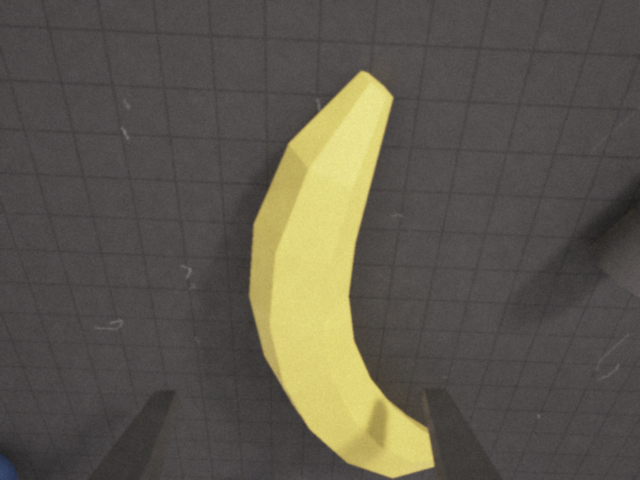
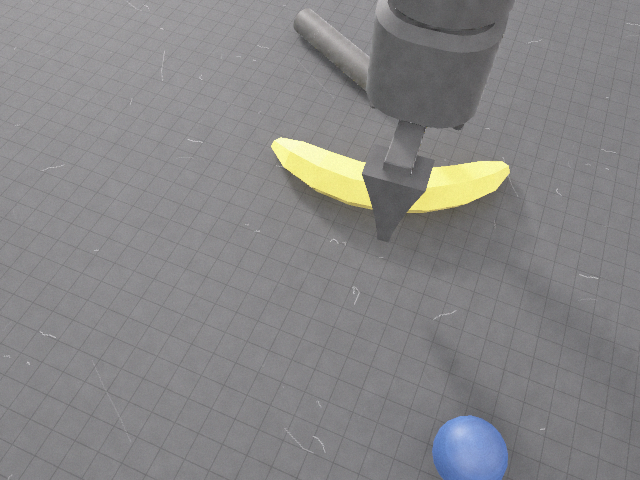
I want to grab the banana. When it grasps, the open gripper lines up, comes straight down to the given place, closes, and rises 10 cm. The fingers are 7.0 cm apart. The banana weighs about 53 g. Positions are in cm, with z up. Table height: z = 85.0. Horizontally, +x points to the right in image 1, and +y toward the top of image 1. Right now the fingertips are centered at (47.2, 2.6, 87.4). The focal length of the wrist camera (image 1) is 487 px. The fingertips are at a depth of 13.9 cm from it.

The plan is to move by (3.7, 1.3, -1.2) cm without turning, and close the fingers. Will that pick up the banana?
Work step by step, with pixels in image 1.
Open fingertips: (307, 336) and (549, 333)
Their height above the table: 1.2 cm
Way in: a finger hits the banana at (290, 371).
Answer: No.
